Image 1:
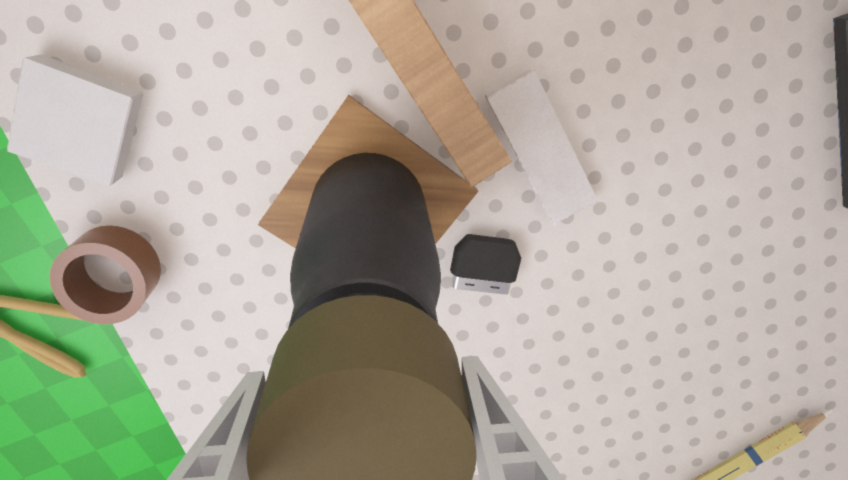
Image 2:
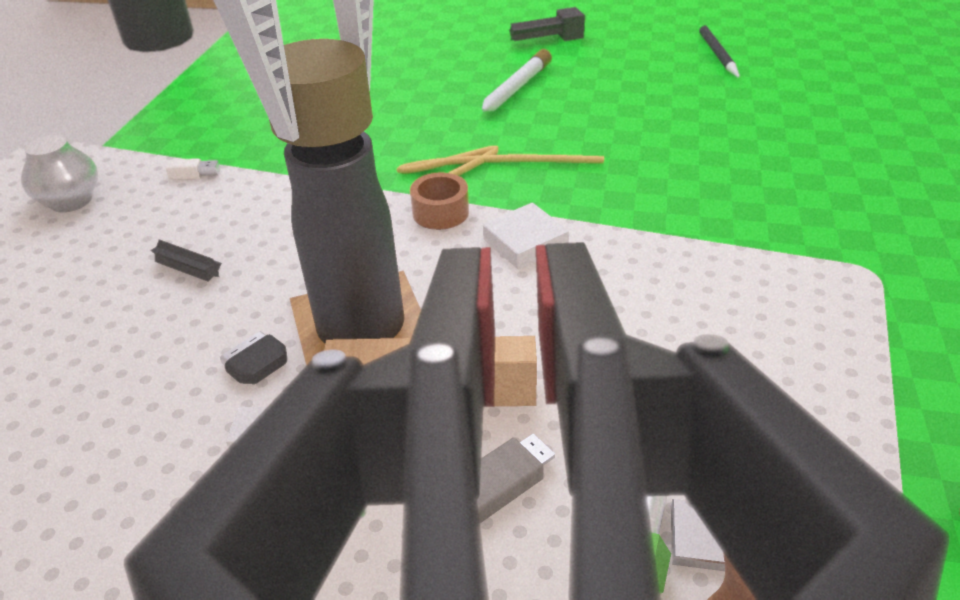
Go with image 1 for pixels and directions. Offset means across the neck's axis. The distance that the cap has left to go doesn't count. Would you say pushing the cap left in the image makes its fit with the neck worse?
No
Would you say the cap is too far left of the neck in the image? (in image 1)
No
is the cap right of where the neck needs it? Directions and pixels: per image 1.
yes
